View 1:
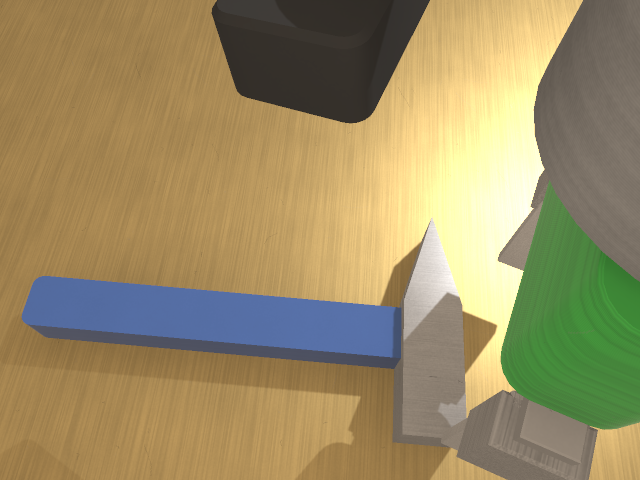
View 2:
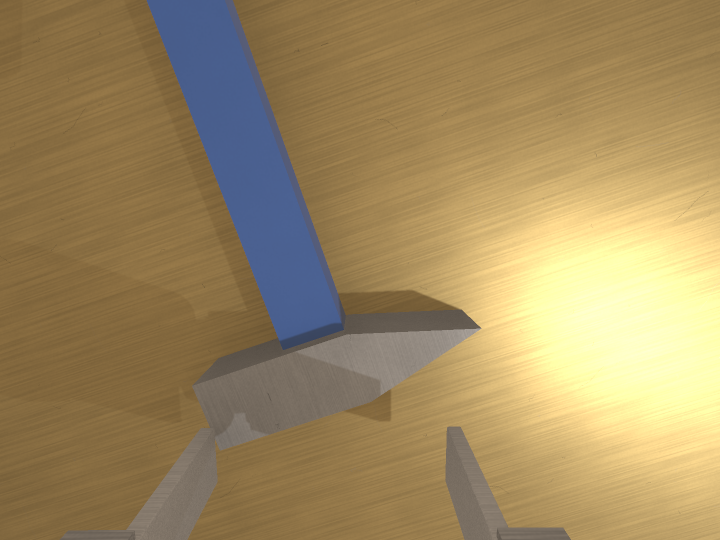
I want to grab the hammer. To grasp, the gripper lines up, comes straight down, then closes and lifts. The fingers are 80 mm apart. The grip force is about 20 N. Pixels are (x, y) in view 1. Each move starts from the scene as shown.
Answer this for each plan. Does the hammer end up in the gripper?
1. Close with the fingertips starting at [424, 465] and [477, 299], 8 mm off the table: No
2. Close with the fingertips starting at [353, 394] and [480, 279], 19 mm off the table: No
